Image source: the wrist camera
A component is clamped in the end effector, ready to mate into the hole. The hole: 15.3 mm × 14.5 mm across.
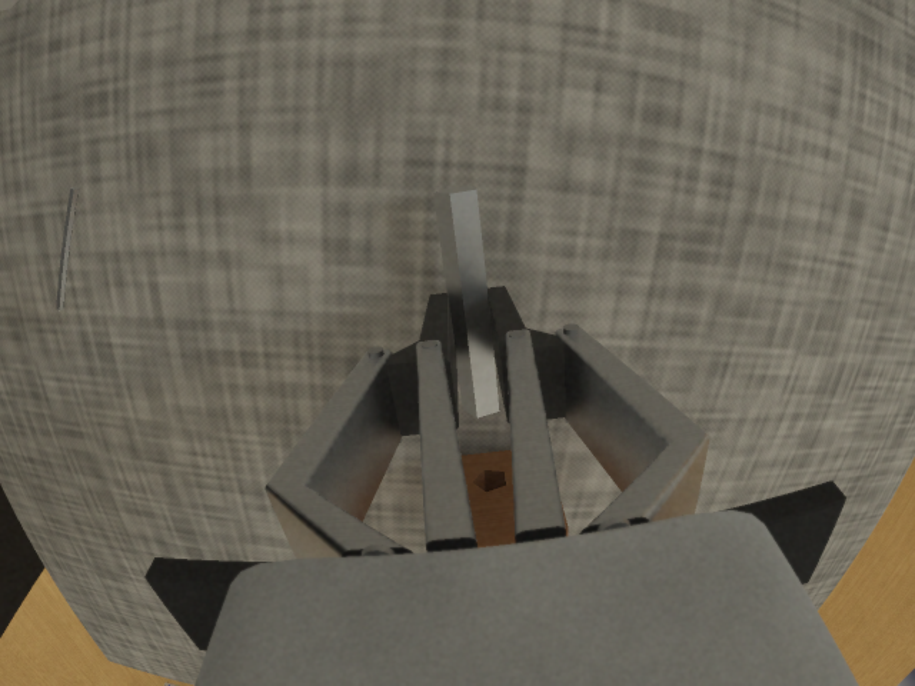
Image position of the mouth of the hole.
(490, 480)
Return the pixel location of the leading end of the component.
(482, 407)
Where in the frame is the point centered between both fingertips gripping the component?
(470, 320)
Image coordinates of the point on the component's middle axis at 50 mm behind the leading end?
(468, 288)
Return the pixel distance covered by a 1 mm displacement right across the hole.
2.3
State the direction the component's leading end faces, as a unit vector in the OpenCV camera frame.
[0.12, 0.90, 0.42]
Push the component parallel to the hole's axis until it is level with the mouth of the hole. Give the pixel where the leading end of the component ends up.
(490, 480)
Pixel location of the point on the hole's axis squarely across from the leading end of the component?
(482, 406)
